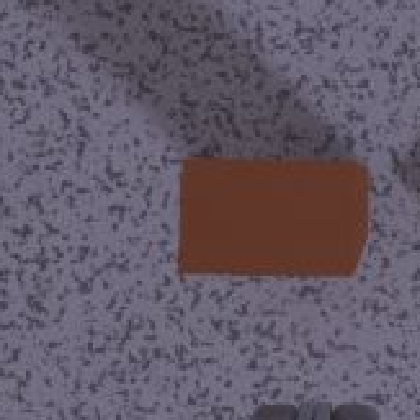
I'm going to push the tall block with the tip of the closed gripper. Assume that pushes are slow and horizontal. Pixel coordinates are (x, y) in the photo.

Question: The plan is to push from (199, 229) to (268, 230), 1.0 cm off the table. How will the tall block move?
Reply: It slides, and turns counterclockwise by about 15° (seen from above).
